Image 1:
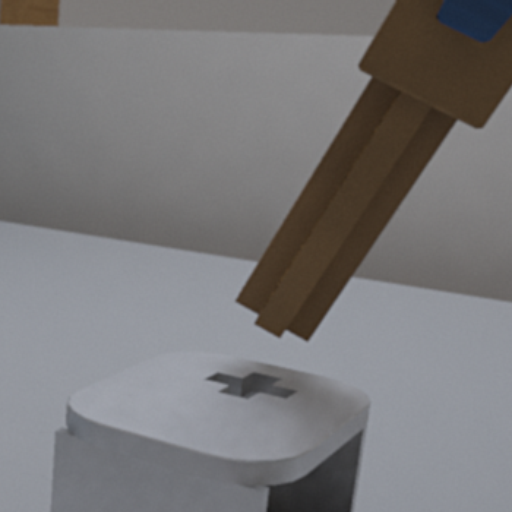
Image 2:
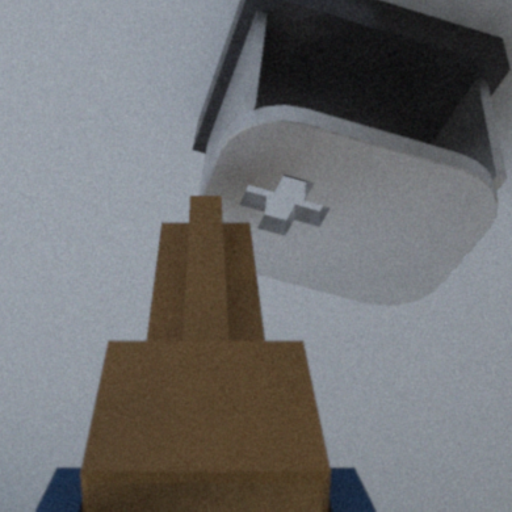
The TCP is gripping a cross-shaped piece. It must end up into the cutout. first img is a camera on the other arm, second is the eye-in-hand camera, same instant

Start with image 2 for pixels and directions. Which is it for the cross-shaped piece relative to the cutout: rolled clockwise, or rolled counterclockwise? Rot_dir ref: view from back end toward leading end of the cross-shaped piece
counterclockwise

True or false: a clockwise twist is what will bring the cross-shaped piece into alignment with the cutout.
True

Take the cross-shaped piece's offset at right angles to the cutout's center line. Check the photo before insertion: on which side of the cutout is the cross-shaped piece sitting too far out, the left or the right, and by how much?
The left, 19.5 mm

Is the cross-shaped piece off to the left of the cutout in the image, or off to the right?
It's off to the left.

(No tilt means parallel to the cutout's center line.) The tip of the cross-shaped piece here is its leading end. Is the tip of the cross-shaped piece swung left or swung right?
It's swung left.

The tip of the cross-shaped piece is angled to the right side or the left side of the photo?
It is angled to the left side.

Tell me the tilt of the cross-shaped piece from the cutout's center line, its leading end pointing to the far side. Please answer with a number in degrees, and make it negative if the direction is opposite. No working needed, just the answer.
25

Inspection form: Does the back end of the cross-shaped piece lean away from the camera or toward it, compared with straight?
The back end leans 25° toward the camera.
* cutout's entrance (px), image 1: [250, 385]
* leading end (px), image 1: [273, 316]
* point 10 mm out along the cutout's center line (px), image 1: [254, 349]
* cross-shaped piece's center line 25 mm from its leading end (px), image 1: [321, 242]
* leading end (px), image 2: [205, 236]
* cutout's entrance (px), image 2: [284, 206]
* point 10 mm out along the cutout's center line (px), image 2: [282, 234]
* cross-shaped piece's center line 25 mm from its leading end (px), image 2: [205, 284]
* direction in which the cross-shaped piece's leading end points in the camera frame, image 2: [0.00, -0.38, 0.93]
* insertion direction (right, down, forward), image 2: [0.13, -0.72, 0.69]
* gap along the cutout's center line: 14.4 mm
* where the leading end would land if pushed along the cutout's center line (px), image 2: [212, 195]
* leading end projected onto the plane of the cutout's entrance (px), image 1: [267, 366]
